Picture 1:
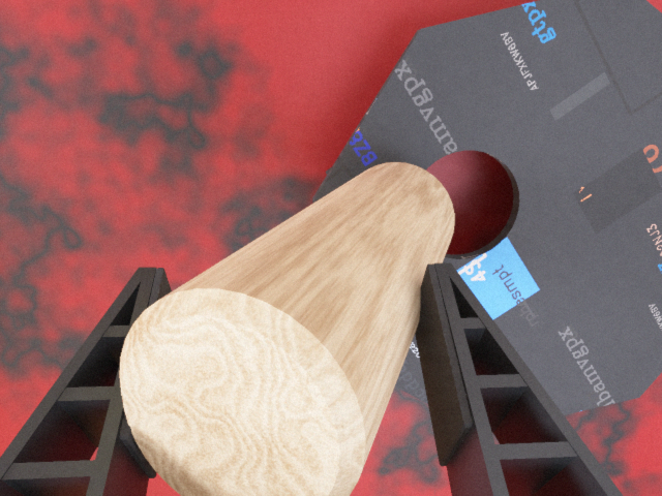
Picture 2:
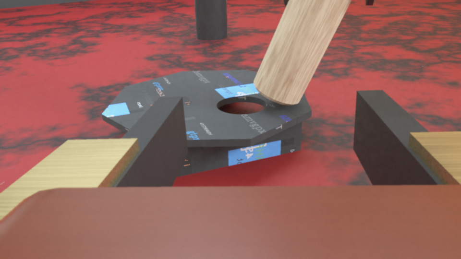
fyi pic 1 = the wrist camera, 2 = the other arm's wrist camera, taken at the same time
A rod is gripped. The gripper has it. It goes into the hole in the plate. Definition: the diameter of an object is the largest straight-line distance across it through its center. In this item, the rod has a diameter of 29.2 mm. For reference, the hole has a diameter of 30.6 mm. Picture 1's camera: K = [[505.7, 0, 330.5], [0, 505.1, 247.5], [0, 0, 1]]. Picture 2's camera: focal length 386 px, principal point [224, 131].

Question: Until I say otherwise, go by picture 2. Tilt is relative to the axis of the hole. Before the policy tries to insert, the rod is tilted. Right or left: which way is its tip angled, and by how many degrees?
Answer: Left, 22 degrees

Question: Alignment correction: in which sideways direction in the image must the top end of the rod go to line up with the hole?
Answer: Left

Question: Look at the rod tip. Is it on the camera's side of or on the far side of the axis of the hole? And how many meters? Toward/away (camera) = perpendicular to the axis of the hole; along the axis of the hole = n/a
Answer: 0.0029 m to the camera's side

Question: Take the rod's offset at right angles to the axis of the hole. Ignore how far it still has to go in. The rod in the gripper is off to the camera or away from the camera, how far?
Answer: To the camera, 2.9 mm.

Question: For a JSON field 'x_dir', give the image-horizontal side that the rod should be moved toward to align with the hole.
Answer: left

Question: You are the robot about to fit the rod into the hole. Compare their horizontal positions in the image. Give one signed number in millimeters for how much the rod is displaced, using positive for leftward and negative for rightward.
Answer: -20.0 mm

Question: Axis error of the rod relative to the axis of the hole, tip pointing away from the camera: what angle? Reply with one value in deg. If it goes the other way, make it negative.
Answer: 3

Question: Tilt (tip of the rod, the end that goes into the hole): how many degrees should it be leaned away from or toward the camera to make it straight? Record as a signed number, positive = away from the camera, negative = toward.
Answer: -3°

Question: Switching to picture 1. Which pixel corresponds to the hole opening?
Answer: [464, 206]

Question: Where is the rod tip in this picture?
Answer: [397, 217]

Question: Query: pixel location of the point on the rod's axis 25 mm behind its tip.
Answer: [373, 246]

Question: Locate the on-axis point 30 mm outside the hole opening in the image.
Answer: [508, 237]

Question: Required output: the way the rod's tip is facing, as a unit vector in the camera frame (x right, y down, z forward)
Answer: [0.32, -0.30, 0.90]

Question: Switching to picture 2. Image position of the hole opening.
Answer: [241, 104]

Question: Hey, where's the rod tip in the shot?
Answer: [275, 93]

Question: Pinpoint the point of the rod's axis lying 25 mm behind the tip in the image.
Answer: [293, 55]

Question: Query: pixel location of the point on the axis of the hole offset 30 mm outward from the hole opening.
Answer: [240, 55]

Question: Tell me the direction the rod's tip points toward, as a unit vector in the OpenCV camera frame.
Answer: [-0.35, 0.81, 0.47]

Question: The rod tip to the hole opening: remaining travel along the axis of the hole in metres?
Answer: 0.0079 m

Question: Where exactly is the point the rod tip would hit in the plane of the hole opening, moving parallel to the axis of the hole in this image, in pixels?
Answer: [274, 106]

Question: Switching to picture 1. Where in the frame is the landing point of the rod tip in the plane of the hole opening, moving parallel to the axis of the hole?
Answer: [392, 210]
